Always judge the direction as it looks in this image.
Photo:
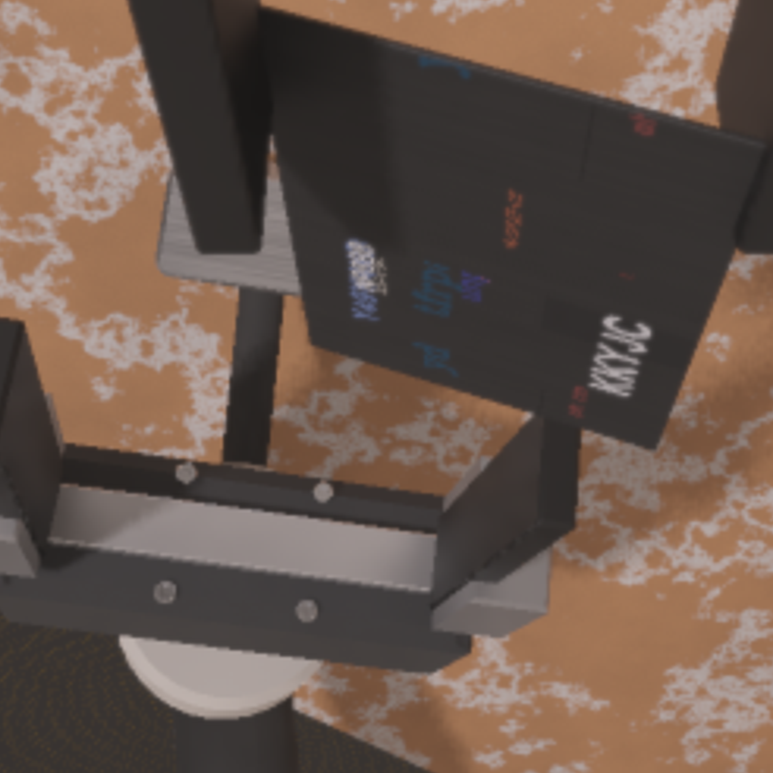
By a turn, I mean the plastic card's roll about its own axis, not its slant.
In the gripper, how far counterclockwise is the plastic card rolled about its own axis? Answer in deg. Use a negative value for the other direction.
-18
